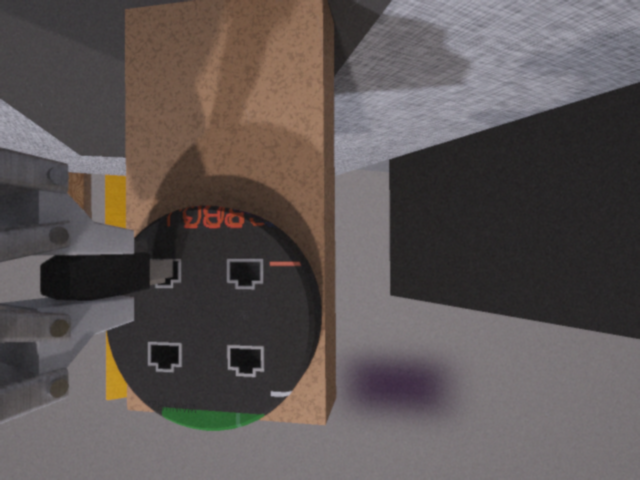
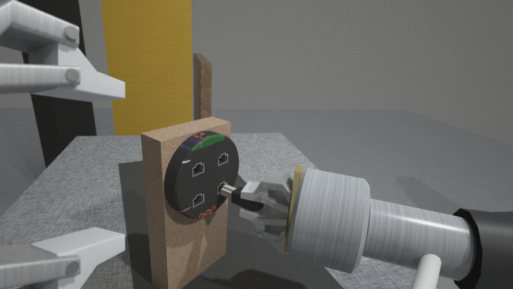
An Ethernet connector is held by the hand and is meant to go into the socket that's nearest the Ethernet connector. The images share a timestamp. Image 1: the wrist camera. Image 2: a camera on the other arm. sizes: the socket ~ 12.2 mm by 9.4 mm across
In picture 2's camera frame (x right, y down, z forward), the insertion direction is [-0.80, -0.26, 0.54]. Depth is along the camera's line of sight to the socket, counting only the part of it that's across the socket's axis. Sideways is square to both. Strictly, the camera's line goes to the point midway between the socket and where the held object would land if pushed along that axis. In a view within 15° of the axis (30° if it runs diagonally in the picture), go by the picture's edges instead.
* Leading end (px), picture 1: [159, 267]
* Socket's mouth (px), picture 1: [164, 270]
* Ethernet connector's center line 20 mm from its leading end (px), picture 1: [123, 272]
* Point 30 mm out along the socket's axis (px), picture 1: [110, 276]
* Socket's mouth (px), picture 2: [222, 188]
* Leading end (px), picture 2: [224, 189]
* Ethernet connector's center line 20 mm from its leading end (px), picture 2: [239, 196]
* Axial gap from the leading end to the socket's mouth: 2.1 mm
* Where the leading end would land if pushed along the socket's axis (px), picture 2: [222, 188]
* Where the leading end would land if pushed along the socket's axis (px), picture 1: [162, 267]

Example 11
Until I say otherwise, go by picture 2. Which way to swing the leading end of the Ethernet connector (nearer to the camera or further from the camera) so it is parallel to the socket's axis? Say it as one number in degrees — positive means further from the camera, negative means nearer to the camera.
1

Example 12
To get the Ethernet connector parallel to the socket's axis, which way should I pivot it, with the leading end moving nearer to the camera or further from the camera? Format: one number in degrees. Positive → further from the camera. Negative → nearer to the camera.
1

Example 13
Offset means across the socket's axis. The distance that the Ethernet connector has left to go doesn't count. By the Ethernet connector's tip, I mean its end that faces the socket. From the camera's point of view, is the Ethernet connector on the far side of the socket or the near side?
The far side

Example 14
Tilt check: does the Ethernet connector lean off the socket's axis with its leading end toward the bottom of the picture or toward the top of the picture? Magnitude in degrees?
2° down

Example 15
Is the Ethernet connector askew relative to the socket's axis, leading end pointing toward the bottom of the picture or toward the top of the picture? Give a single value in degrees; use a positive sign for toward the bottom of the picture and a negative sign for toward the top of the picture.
2
